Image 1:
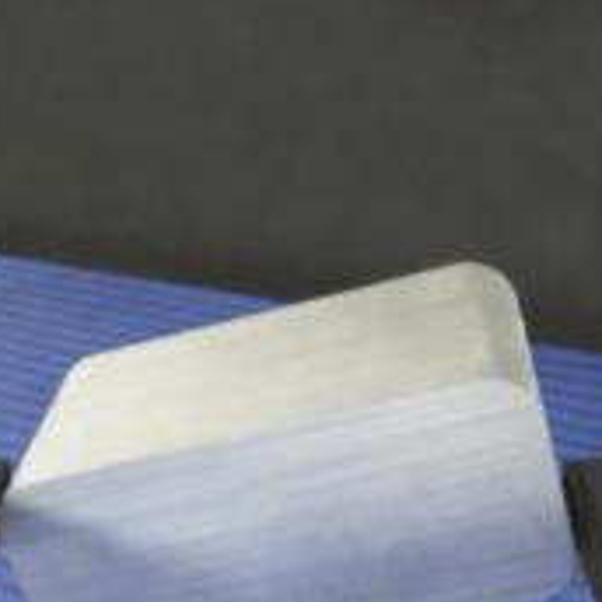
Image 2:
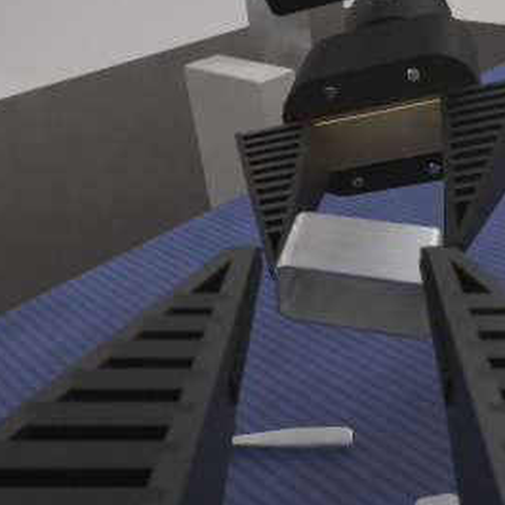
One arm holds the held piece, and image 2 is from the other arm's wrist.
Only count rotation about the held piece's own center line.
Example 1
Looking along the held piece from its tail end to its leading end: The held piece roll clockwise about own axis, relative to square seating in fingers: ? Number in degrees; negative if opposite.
-17
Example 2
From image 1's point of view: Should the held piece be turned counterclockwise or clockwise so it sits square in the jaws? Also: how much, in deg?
17° clockwise
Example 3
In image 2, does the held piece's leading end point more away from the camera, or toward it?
toward
